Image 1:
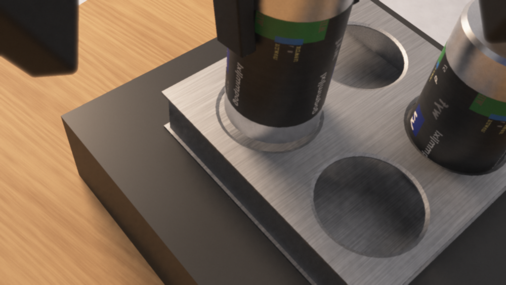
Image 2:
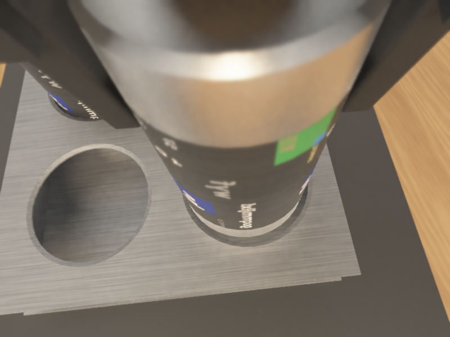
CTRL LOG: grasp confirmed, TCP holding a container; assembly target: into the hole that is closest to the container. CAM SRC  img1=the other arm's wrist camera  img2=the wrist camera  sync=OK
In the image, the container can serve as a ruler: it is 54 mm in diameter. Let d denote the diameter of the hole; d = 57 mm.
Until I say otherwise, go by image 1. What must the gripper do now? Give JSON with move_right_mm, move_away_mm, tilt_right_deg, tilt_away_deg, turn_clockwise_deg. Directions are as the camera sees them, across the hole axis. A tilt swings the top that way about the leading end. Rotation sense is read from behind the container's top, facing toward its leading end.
{"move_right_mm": -1.0, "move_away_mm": -0.9, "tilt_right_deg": 0, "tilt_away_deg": 0, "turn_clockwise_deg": 0}
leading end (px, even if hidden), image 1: (272, 106)
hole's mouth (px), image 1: (270, 109)
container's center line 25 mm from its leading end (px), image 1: (277, 75)
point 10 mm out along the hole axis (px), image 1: (272, 97)
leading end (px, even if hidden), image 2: (243, 179)
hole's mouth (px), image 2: (246, 180)
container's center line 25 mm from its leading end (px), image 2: (241, 156)
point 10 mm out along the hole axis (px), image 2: (245, 172)
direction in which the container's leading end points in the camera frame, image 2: [0.08, 0.40, 0.91]
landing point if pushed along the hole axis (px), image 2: (243, 180)
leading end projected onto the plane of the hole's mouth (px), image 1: (272, 108)
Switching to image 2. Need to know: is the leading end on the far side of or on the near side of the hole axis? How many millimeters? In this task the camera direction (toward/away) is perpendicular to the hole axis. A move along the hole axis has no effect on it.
0 mm
